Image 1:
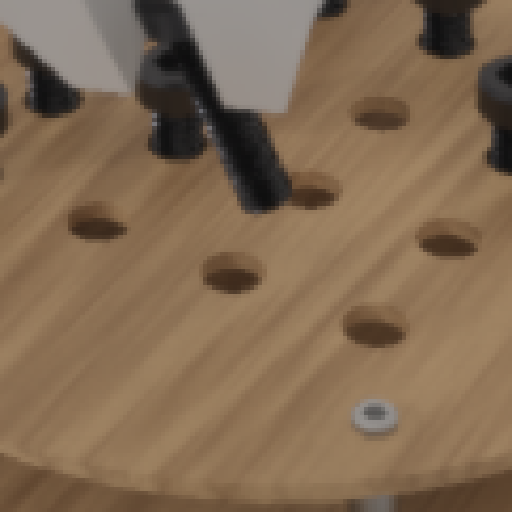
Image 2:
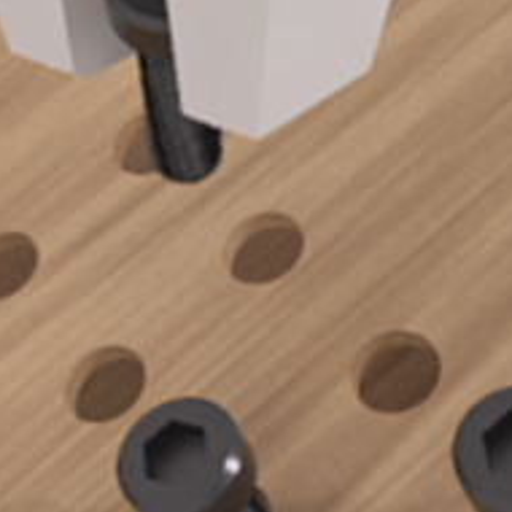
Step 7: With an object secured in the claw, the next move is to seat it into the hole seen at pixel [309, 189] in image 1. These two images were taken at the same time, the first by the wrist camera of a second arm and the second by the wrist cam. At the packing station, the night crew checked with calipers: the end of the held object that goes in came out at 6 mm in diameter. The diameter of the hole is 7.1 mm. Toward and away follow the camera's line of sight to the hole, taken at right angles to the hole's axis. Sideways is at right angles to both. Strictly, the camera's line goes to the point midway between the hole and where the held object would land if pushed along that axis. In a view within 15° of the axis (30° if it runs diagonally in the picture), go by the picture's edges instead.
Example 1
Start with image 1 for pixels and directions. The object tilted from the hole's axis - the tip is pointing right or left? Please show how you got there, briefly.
Tip at (267, 199)
10 mm back along its center line: (233, 122)
If it were straight, that would be at (267, 120)
The difference has a component of 33.8 px left
At about 9.77 px/mm, that's 33.8 / 9.77 = 3.5 mm
Its back end leans asin(3.5 / 10) = 20° that way, so its tip points right
Answer: Right
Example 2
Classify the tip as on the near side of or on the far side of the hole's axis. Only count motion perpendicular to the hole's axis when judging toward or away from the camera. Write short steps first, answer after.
Image 1: tip at (267, 199), hole at (309, 189)
Image 2: tip at (186, 153), hole at (105, 383)
Let g be the gap along the axis, d the offset away from image 1's camera, and s the offset to the right in image 1
s ≈ -4.5 mm
In image 1 it looks -1.1 mm out along the axis: 0.8 g + 0.6 d + 0.01 s = -1.1
In image 2 it looks 10.3 mm out along the axis: 0.6 g - 0.43 d + 0.67 s = 10.3
Solving: g = 10.7 mm, d = -16.0 mm
Answer: Near side
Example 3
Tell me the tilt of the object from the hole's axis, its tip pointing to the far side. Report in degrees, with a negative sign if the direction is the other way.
-3
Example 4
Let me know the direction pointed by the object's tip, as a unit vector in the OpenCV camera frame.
[0.39, 0.86, 0.33]
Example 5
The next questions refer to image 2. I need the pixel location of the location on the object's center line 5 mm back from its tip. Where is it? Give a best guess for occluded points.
(183, 124)
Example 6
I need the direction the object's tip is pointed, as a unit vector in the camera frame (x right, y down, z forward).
[0.05, 0.49, 0.87]
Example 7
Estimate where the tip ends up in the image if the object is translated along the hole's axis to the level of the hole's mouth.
(229, 227)
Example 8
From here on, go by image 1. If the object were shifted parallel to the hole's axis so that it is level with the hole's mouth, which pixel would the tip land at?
(268, 280)
